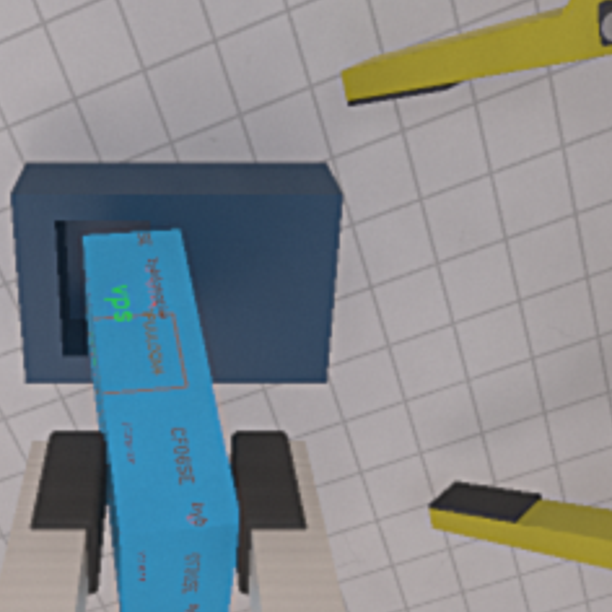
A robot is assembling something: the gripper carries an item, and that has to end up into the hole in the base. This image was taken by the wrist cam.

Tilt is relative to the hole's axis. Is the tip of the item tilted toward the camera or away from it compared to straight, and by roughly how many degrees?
Toward the camera, 20.9°
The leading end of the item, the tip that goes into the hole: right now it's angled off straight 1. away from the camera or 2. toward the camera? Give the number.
2
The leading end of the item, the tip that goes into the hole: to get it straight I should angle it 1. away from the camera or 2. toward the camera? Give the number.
1
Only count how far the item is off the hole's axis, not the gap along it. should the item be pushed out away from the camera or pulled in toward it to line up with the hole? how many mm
pushed out away from the camera, 7 mm
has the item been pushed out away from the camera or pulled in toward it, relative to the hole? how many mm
pulled in toward the camera, 7 mm
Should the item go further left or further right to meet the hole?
left
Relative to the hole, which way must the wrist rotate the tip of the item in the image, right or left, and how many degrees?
Right, 10.2 degrees
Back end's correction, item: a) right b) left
b
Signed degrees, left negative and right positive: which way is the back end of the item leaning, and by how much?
+10.2°
